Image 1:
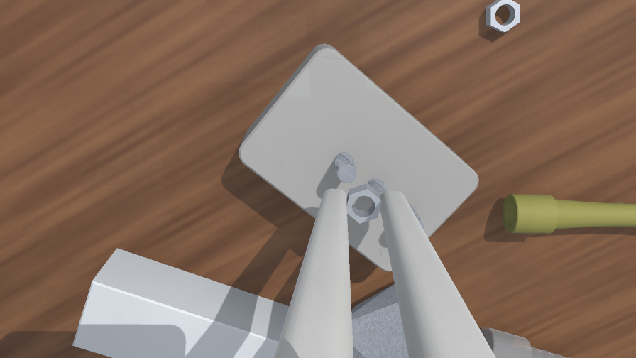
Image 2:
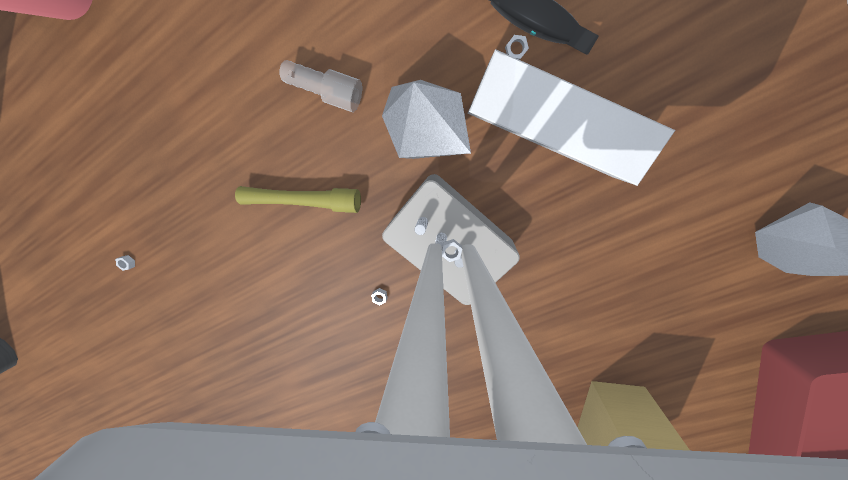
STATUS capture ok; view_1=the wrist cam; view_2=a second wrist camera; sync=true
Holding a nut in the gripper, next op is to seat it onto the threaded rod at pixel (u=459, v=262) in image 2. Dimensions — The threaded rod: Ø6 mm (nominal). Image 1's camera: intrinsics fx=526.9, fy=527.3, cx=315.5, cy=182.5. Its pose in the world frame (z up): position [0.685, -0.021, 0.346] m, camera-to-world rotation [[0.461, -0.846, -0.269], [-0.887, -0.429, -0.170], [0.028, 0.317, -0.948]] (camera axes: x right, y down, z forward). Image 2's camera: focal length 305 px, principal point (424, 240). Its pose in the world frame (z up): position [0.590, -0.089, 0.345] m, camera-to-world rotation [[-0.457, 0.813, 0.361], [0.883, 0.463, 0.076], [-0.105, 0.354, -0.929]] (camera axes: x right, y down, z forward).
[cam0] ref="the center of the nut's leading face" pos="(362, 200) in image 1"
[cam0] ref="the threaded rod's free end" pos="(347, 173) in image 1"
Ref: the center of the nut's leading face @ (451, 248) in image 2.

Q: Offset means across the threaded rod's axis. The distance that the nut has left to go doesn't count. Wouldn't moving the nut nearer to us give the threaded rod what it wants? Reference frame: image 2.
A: No
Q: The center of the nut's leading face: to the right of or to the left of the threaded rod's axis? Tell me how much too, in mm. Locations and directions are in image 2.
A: Left, 5 mm
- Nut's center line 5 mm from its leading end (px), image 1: (363, 206)
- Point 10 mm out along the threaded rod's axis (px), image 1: (350, 184)
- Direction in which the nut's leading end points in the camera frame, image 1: [0.04, -0.34, 0.94]
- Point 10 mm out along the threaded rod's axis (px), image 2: (460, 271)
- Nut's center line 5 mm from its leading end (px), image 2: (451, 252)
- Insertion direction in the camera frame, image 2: [0.11, -0.35, 0.93]
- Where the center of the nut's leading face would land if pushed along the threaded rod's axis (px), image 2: (451, 248)
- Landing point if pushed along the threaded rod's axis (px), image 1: (362, 199)
